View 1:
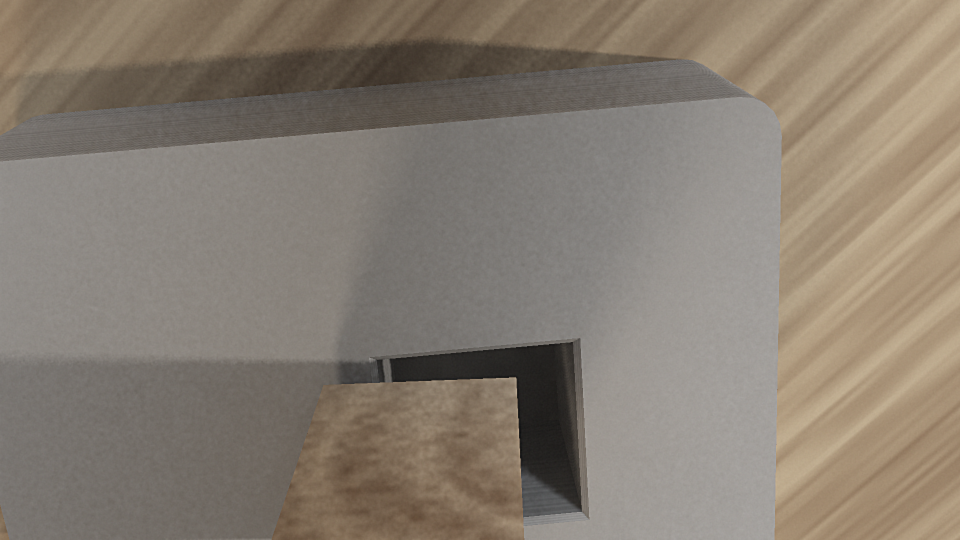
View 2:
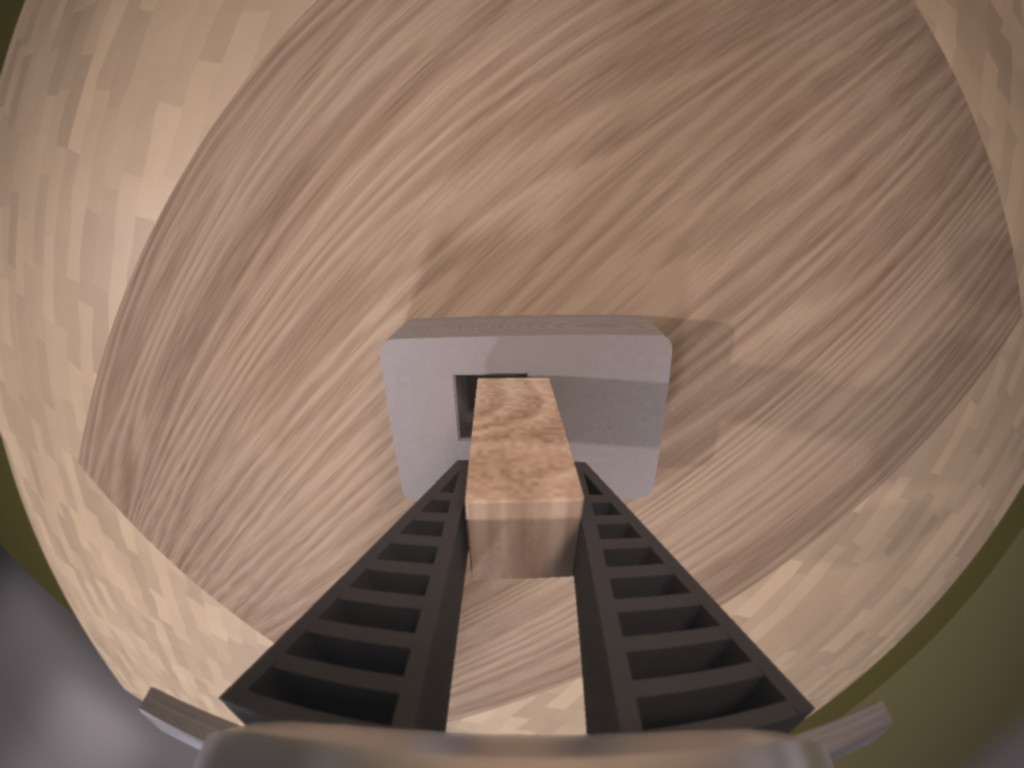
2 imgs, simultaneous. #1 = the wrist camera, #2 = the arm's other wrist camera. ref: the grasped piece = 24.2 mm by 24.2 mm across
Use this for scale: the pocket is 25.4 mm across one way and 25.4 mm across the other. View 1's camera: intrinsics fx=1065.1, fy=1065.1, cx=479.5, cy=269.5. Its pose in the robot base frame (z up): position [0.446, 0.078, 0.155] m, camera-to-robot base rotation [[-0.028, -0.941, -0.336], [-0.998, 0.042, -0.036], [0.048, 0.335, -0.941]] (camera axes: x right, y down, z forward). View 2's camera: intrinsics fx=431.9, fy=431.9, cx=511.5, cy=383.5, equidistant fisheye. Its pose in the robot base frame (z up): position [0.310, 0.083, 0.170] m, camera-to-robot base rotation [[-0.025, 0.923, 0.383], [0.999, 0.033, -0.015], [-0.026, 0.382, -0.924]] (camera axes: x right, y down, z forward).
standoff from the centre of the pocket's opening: 3.0 mm
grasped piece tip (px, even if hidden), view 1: (426, 464)
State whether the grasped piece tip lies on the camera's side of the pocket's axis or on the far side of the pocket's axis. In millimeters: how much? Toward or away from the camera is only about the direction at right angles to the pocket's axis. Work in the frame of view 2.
camera's side, 1.8 mm
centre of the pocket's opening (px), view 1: (482, 441)
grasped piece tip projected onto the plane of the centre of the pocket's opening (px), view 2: (513, 405)
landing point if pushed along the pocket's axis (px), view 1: (426, 452)
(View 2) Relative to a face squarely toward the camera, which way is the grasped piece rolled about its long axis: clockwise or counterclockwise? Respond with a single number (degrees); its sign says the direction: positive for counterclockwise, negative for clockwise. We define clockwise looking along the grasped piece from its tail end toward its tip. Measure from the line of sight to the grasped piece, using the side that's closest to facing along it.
-4
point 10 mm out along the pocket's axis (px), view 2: (490, 421)
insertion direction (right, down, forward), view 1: [-0.05, -0.33, 0.94]
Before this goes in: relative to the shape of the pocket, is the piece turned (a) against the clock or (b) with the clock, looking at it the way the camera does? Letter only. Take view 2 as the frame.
b
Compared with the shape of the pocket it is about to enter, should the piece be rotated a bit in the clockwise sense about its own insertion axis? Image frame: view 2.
No
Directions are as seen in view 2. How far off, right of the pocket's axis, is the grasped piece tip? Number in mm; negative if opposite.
7.4
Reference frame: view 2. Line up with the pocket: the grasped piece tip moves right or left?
left
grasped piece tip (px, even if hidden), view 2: (513, 409)
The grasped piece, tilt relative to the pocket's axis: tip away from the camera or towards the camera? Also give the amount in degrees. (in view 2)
0°
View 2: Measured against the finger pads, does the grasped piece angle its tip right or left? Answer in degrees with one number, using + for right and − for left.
-3
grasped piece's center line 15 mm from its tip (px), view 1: (418, 530)
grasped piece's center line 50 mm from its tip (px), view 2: (520, 496)
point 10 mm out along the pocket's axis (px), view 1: (487, 480)
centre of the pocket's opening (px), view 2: (492, 408)
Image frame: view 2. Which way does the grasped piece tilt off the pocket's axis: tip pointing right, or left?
left
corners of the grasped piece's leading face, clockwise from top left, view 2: (479, 379), (547, 378), (544, 437), (481, 438)
